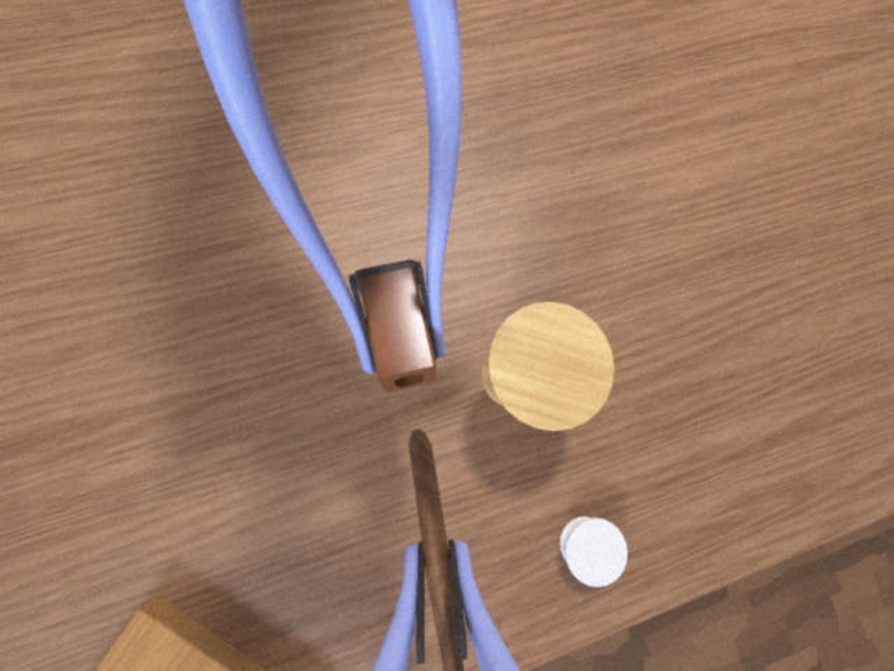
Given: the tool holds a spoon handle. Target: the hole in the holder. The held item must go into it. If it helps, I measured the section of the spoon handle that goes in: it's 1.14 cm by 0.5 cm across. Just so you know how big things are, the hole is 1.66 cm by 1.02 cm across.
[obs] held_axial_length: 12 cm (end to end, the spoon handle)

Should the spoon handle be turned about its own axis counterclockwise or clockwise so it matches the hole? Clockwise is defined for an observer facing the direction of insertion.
clockwise

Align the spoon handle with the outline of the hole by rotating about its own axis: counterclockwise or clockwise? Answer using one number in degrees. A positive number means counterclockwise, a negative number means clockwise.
-17

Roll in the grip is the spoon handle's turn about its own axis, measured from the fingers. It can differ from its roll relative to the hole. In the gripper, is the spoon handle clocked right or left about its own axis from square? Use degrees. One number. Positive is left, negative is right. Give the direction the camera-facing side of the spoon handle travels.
18

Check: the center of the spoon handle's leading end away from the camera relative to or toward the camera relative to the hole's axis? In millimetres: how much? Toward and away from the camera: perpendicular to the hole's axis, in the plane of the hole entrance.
Unclear from this view: probably between 20 mm toward and 10 mm toward. A closer look or another angle would help.

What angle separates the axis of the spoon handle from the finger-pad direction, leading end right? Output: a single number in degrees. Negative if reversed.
-6

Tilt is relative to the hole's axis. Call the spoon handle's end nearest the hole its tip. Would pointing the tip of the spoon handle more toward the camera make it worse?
No

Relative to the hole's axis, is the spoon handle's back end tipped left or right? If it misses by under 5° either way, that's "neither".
neither

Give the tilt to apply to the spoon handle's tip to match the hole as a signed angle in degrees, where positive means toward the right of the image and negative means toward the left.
-3°

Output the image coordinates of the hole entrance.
(409, 381)

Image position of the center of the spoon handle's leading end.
(418, 432)

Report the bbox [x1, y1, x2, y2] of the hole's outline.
[394, 374, 424, 387]

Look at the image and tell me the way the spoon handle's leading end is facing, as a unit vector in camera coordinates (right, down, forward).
[-0.17, -0.87, 0.45]

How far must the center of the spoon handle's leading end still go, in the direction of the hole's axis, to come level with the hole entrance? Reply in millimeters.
19 mm

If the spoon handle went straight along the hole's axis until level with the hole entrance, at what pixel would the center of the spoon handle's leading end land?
(406, 374)

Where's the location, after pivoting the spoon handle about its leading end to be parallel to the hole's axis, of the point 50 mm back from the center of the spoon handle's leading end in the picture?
(456, 611)

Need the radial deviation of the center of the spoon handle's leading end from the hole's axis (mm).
11 mm
